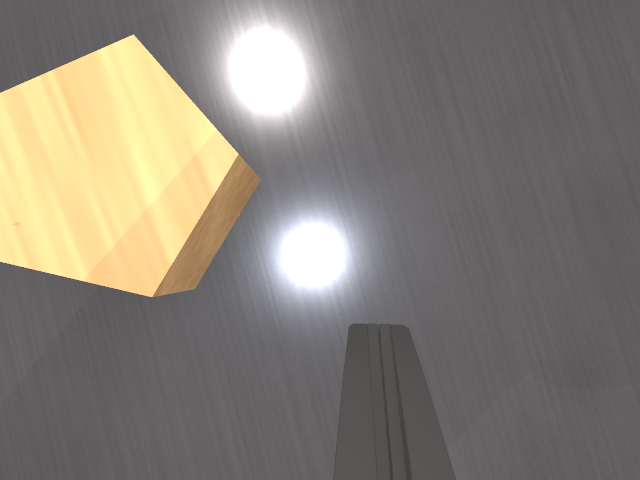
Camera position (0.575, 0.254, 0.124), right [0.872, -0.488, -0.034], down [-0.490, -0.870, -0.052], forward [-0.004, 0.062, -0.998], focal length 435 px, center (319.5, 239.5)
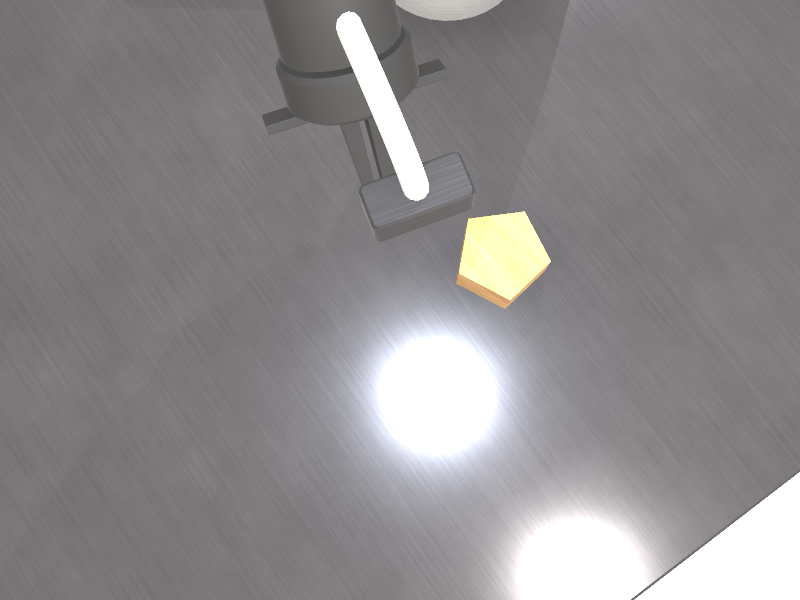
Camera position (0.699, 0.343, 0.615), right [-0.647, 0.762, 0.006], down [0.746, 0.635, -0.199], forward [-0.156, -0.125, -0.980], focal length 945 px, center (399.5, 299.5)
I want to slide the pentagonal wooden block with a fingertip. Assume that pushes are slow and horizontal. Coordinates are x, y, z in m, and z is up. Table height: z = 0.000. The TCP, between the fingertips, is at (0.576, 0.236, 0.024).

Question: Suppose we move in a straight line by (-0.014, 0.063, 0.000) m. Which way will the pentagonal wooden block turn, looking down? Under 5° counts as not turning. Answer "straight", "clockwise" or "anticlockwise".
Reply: anticlockwise
